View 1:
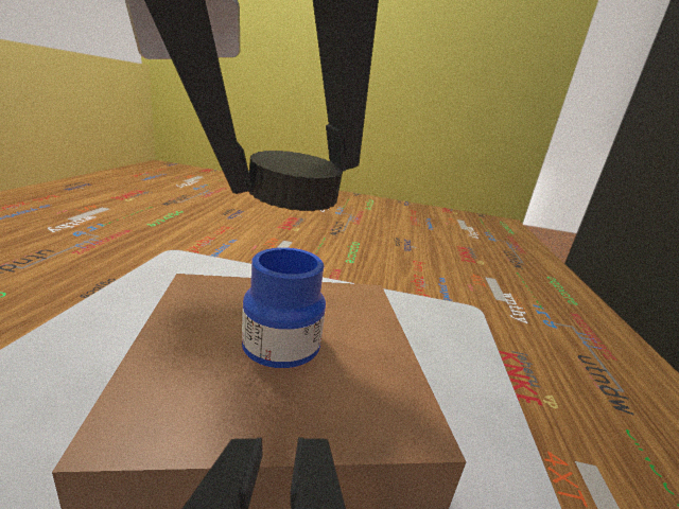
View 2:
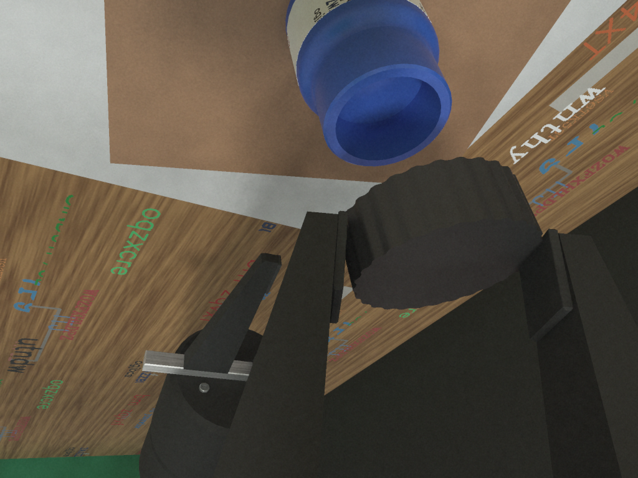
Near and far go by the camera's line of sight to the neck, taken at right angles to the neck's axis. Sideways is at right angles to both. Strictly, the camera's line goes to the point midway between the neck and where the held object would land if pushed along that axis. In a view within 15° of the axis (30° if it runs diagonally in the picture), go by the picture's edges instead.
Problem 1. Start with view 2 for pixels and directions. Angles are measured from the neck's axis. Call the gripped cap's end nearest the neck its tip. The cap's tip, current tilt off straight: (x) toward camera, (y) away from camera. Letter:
x
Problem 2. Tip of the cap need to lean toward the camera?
No
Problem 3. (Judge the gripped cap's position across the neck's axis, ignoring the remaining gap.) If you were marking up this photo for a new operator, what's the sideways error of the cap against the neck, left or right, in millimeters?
Right, 0.8 mm
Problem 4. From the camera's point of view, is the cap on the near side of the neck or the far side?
The near side.
